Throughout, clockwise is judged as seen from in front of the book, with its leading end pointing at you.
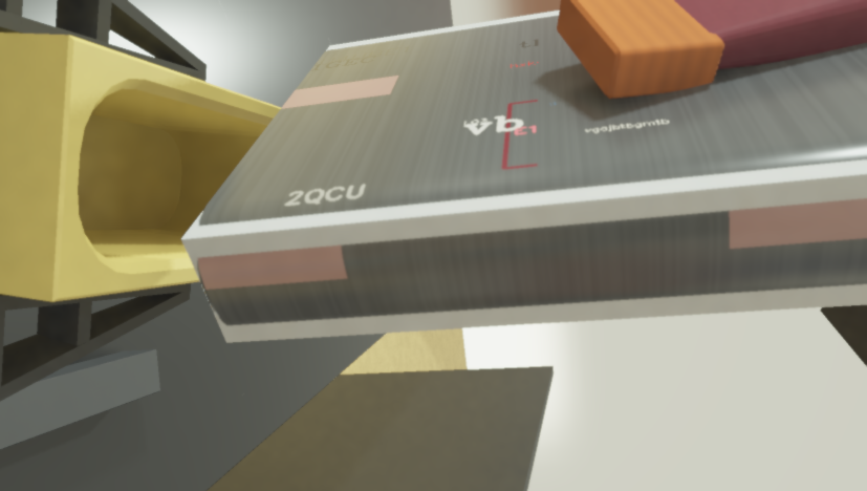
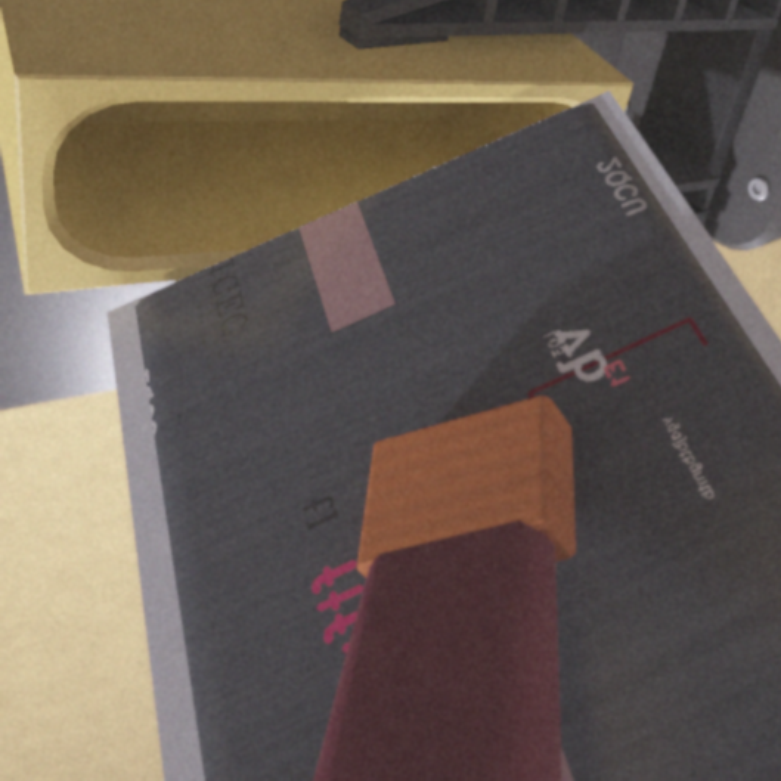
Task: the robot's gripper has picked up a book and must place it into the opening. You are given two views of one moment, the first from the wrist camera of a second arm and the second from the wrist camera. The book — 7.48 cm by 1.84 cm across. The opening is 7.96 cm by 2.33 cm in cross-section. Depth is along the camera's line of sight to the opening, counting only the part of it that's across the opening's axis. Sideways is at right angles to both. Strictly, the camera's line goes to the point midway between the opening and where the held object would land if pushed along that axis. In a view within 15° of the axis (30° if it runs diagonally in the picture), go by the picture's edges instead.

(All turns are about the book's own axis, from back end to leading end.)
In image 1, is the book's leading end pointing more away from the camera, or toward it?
Away

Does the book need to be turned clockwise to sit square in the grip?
Yes
